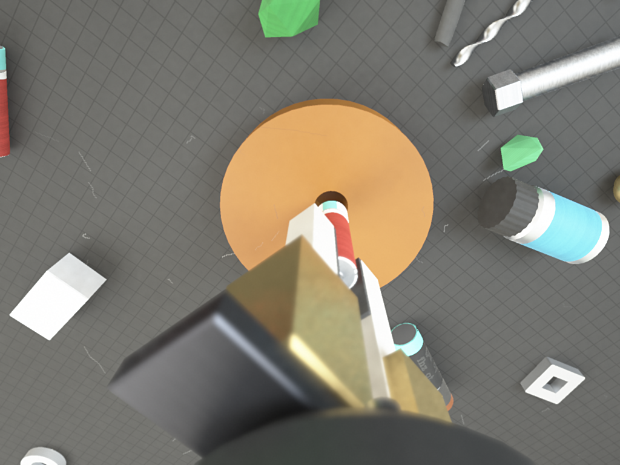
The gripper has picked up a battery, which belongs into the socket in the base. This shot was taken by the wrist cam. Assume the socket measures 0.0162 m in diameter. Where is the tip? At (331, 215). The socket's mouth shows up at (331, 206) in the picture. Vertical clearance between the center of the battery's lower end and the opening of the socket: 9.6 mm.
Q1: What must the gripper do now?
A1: It's lined up and straight, so guide it straight in.
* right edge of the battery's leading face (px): (347, 214)
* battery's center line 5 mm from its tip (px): (331, 219)
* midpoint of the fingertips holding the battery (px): (335, 251)
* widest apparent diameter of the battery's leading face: 32 px
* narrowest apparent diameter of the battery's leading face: 29 px
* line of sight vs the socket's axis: 22 degrees
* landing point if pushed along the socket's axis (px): (330, 207)
